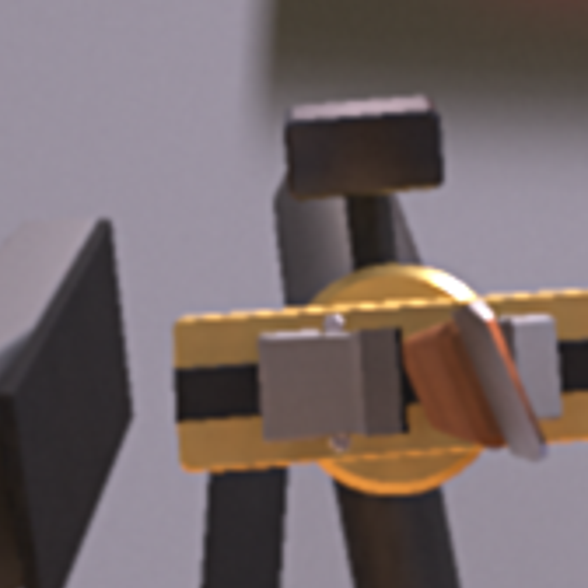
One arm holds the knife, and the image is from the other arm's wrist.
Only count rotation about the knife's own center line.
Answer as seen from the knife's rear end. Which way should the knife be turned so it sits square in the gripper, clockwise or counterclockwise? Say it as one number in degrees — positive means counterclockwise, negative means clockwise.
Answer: +19
